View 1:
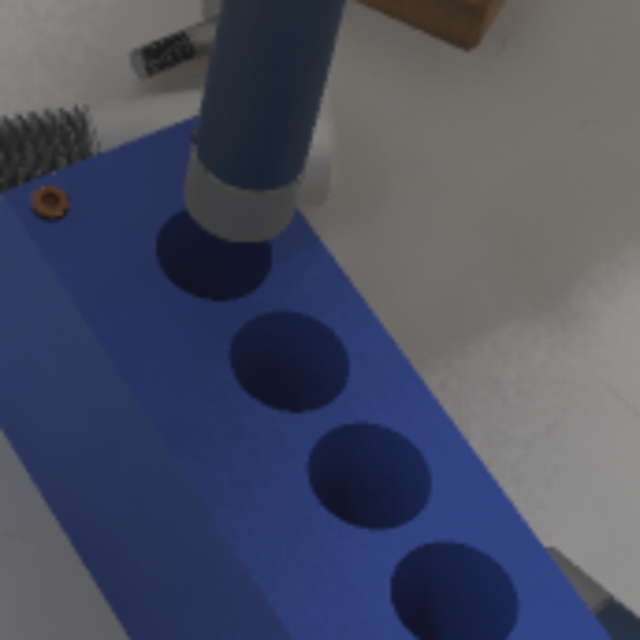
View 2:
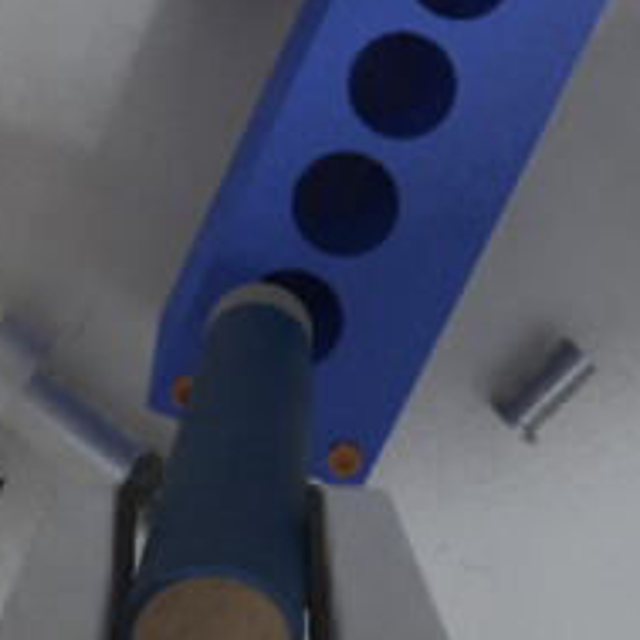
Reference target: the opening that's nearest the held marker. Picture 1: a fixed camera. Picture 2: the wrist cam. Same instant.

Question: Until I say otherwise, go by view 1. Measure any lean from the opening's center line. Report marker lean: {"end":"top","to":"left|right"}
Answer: {"end":"top","to":"right"}
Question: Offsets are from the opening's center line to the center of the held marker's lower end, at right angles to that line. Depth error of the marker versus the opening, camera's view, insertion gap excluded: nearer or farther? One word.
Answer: farther
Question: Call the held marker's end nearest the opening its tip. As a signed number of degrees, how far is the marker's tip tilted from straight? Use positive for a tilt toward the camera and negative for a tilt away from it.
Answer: +3°
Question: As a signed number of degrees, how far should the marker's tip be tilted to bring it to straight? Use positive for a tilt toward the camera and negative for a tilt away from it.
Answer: -3°
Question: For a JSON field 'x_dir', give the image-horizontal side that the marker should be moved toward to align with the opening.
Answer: left
